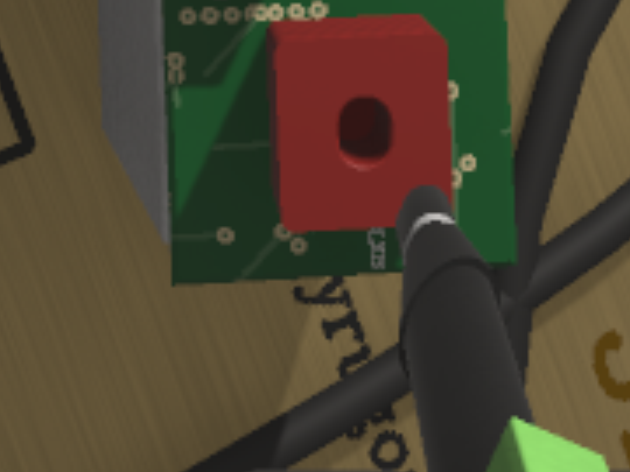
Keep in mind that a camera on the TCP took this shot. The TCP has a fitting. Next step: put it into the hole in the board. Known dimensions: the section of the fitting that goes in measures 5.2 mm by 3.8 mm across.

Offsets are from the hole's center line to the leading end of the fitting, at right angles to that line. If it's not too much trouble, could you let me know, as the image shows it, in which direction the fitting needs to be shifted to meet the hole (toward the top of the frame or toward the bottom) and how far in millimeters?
Toward the top of the frame, 4 mm

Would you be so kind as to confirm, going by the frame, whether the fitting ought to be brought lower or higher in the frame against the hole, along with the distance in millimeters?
Higher, 4 mm

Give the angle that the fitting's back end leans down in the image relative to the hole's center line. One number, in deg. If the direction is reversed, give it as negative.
5

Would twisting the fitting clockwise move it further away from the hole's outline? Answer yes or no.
Yes

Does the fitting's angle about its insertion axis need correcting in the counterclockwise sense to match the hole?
Yes.

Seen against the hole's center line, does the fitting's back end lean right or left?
Left

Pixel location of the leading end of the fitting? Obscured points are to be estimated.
(422, 214)

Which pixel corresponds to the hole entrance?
(364, 132)

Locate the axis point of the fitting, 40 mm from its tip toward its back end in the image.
(479, 445)

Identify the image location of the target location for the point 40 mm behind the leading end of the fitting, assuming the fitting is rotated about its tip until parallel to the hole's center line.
(523, 386)

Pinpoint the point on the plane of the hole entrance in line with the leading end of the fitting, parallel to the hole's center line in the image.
(402, 179)

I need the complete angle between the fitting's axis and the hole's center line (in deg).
6 degrees
